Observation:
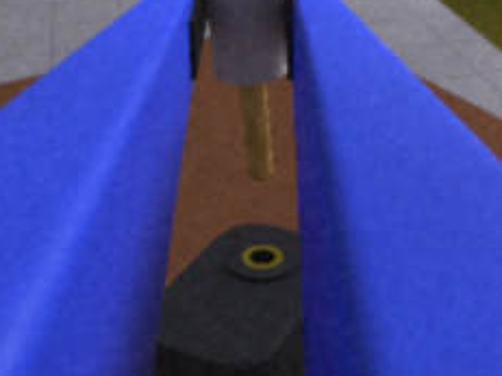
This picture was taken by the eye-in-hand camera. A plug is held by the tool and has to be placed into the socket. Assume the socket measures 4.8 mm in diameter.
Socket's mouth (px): (262, 257)
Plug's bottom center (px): (259, 175)
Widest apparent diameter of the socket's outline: 27 px
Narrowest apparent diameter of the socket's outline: 15 px
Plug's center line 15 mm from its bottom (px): (252, 88)
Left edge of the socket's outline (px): (249, 257)
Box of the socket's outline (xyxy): [249, 249, 275, 264]
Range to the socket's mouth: 15.9 cm
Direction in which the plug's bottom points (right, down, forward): [0.07, 0.94, 0.35]
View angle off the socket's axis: 54 degrees
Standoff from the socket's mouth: 0.024 m
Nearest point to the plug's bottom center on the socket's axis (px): (259, 141)
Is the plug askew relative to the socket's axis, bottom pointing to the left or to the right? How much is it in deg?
3 degrees right
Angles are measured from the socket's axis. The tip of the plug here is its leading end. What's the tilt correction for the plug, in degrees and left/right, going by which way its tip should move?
3° left
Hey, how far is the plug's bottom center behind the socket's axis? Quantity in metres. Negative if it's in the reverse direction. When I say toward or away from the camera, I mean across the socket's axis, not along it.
-0.011
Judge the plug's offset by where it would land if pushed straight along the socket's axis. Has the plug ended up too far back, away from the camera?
No
